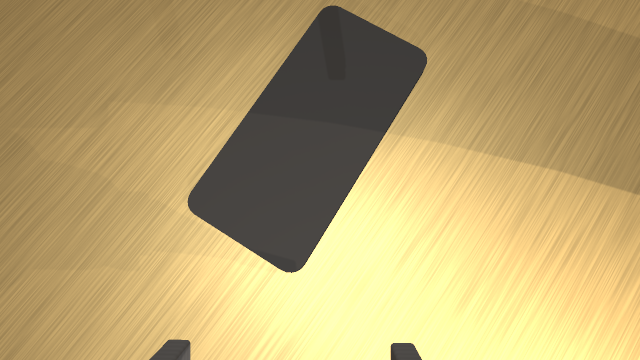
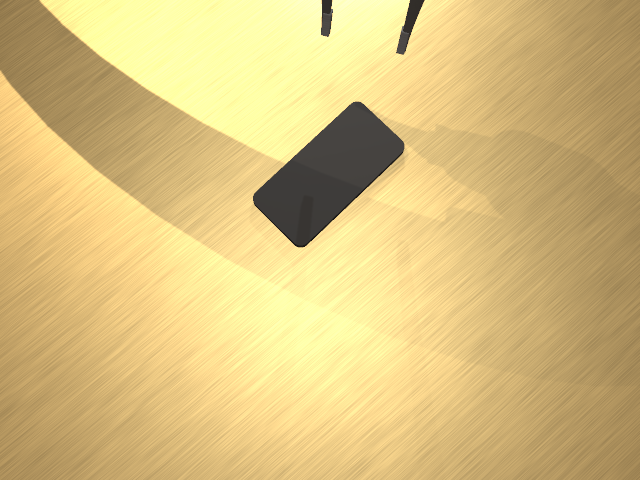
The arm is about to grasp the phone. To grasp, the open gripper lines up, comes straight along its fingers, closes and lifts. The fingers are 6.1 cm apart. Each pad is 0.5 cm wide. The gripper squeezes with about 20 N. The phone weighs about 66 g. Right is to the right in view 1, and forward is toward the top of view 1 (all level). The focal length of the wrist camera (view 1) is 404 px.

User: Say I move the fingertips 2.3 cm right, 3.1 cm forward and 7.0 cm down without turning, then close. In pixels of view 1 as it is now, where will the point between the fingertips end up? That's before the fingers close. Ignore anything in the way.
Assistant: (350, 263)

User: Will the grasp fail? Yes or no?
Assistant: Yes

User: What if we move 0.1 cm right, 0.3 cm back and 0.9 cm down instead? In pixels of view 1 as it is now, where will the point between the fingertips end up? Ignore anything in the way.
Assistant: (294, 359)
